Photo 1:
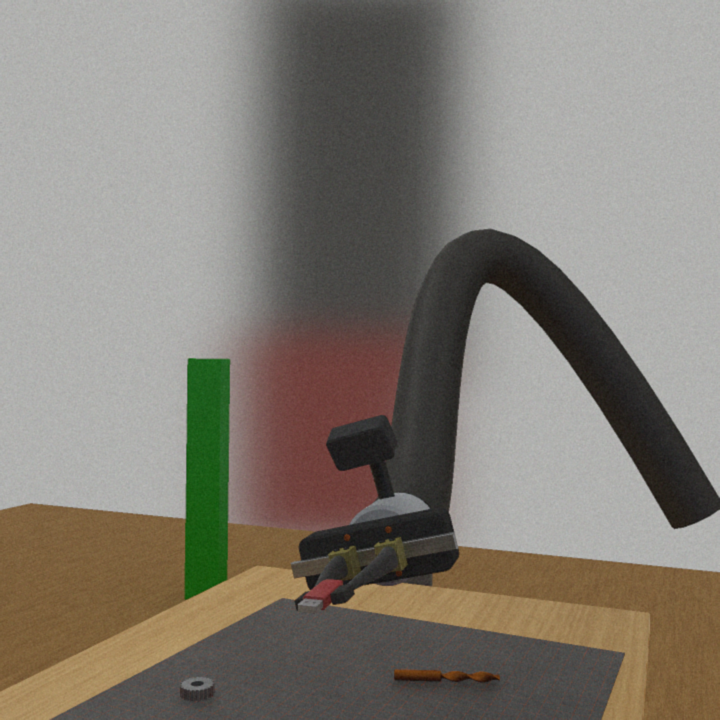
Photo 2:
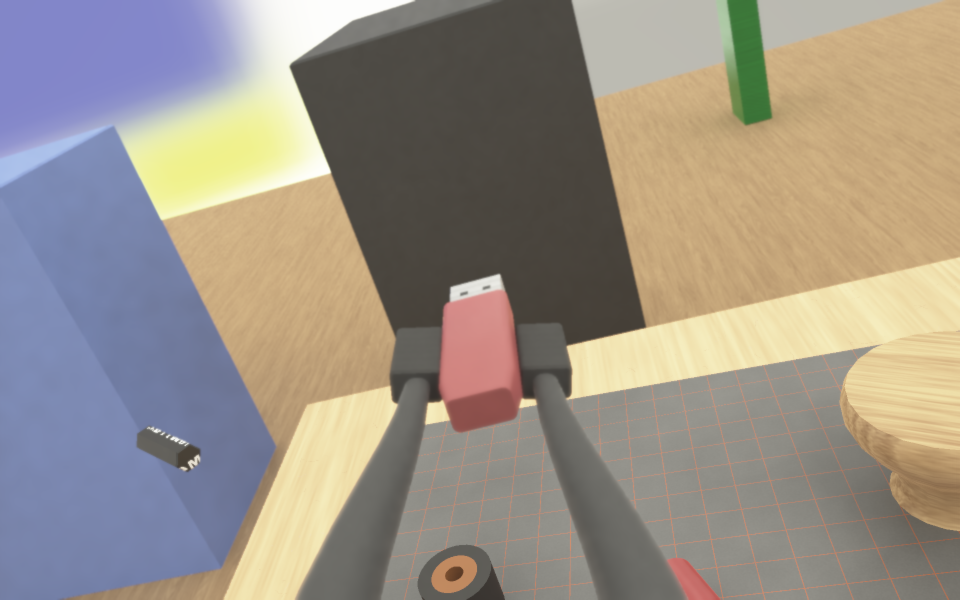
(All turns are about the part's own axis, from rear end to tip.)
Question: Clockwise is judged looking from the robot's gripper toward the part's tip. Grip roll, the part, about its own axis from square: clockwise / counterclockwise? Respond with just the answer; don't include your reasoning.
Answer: Counterclockwise
